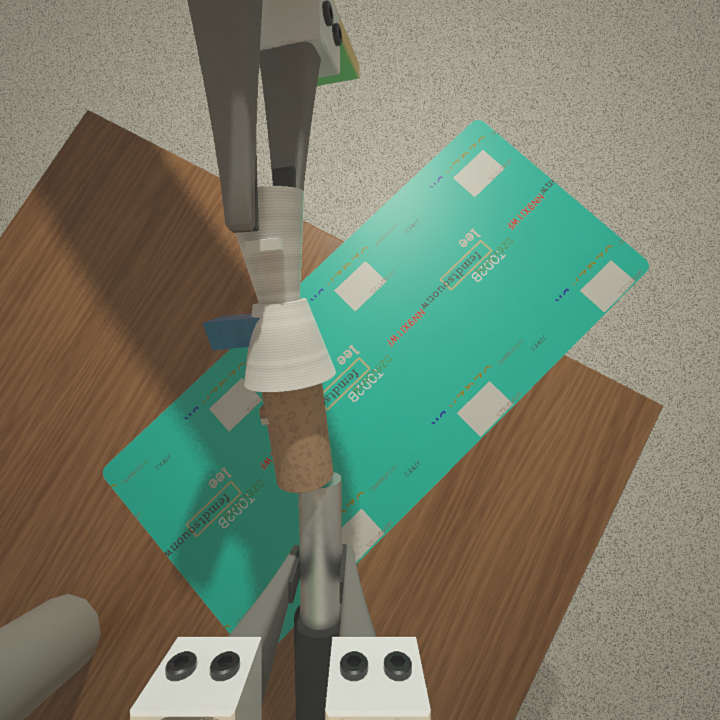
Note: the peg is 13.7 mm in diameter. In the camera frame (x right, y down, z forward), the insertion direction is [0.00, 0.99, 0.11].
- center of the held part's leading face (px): (305, 477)
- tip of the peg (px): (319, 478)
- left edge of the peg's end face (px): (298, 480)
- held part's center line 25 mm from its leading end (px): (294, 402)
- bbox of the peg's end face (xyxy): [298, 470, 341, 488]
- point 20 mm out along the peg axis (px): (319, 417)
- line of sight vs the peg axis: 66°
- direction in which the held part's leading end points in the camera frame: [0.10, 0.97, 0.24]
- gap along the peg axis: 1.5 mm
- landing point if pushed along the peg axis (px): (305, 481)

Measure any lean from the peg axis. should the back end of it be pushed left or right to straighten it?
right

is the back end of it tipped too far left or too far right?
left

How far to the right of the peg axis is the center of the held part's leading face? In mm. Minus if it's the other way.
-4.6

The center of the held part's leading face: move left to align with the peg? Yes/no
no

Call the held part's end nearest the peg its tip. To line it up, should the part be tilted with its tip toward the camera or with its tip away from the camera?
Tilt it 7° with its tip toward the camera.
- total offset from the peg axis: 4.8 mm
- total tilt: 9°
